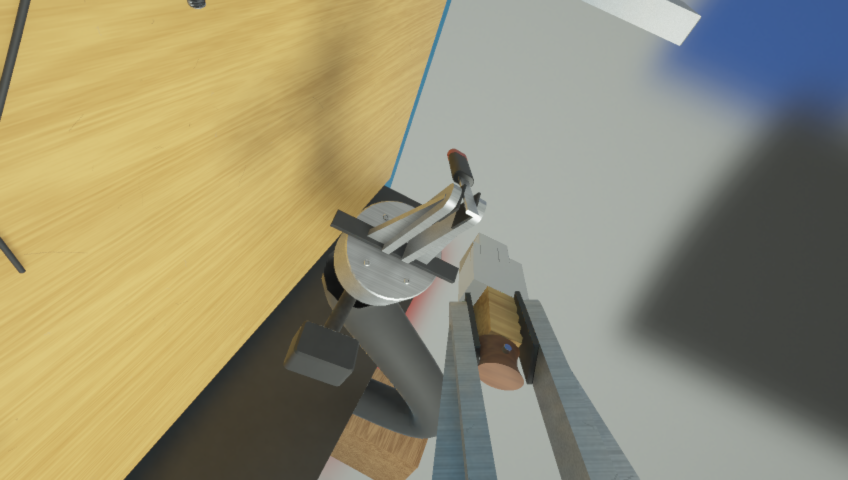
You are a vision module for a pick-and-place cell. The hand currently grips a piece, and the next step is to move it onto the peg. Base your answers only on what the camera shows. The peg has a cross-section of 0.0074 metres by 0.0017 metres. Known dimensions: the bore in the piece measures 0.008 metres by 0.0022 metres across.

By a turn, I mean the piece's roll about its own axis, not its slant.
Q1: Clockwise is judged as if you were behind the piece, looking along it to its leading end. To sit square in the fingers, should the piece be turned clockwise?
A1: no
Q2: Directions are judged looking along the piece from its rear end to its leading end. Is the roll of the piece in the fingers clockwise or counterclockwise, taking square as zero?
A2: clockwise
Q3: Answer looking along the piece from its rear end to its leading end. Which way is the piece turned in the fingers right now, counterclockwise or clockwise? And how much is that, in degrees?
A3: clockwise, 26.6°
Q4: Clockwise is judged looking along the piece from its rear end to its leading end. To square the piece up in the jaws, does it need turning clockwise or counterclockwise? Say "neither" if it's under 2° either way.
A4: counterclockwise
